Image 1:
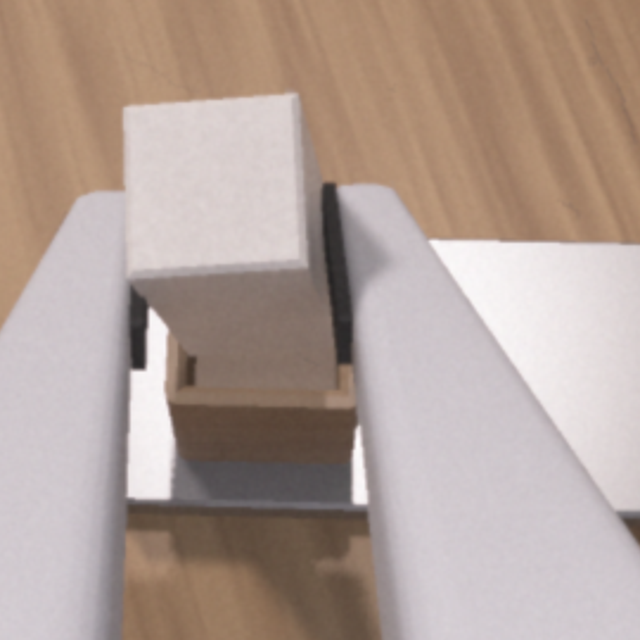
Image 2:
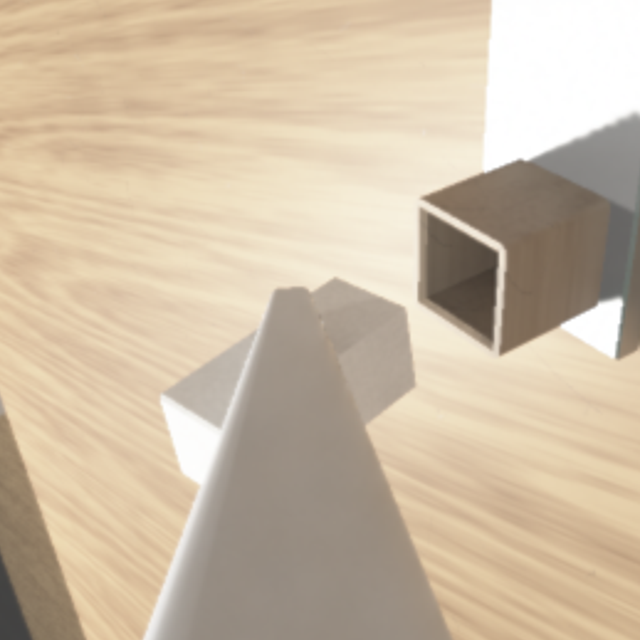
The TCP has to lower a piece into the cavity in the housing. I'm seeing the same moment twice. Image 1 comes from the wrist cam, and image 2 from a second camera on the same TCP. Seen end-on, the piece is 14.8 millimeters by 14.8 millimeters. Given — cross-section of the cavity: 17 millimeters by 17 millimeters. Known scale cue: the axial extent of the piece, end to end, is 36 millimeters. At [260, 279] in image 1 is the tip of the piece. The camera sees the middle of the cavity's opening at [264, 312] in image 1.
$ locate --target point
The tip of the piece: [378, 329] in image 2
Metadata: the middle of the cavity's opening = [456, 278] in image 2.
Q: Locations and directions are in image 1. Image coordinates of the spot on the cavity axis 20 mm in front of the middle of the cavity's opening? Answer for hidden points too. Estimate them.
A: [261, 244]
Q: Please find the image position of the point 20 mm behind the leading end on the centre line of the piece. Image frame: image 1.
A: [236, 230]
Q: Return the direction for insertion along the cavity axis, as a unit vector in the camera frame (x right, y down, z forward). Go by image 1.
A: [0.03, 0.42, 0.91]
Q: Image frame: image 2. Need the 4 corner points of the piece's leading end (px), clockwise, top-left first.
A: [341, 279], [406, 307], [415, 379], [352, 349]
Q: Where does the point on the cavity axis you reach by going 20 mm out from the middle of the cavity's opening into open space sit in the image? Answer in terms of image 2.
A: [358, 322]
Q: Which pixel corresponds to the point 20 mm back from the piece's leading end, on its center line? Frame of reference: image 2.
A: [283, 397]
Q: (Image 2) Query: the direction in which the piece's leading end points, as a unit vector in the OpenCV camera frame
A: [0.72, -0.50, 0.48]
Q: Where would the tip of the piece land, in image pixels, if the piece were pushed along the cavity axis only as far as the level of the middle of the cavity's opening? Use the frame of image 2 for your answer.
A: [469, 287]
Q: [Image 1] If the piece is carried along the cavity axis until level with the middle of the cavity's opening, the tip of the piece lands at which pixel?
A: [262, 341]
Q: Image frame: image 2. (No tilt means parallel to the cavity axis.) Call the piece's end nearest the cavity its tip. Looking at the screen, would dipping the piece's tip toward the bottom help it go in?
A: Yes
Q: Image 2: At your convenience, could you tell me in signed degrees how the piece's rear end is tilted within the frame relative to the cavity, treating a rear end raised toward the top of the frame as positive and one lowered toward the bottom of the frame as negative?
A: -9°
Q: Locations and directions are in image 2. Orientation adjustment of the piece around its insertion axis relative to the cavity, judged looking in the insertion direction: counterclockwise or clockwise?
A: clockwise
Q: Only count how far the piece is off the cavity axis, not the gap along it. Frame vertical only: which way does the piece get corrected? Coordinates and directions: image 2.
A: Toward the top
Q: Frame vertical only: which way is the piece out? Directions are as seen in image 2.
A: Toward the bottom
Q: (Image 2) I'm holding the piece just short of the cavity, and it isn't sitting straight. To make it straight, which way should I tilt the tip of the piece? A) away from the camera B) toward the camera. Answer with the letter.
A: B
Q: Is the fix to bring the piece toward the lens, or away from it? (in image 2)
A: Away from the lens, 2 mm.
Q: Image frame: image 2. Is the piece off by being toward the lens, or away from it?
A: Toward the lens, 2 mm.
